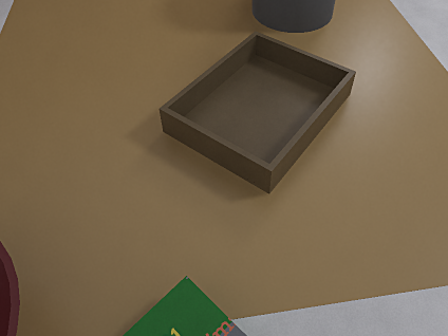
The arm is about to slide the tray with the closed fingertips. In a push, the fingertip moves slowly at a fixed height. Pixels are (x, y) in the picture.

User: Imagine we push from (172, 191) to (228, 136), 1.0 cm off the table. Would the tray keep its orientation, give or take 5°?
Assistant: Yes.
